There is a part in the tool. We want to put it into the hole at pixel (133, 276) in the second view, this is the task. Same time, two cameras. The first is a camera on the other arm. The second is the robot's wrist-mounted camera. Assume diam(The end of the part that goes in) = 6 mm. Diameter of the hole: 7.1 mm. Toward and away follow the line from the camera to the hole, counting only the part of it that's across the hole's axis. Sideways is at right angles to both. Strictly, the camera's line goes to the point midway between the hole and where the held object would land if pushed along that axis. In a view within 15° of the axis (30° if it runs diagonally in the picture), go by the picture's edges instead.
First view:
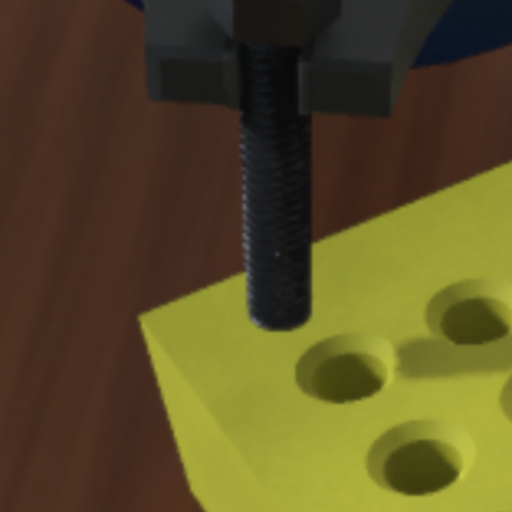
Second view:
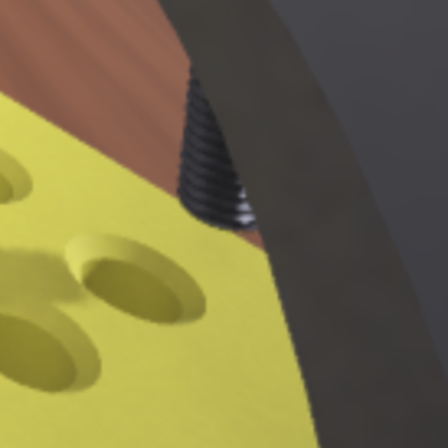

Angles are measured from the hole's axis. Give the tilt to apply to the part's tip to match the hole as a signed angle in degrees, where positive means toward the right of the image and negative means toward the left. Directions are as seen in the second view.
-7.3°
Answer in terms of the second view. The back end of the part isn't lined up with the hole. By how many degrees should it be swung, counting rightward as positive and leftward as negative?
+7.3°
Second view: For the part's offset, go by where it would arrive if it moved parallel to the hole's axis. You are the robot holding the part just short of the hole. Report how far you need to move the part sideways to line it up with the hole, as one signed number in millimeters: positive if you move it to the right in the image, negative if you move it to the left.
-4.0 mm
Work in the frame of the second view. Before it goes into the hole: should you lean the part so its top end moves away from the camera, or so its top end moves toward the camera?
away
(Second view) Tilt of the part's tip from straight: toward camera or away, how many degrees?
Away, 6.2°
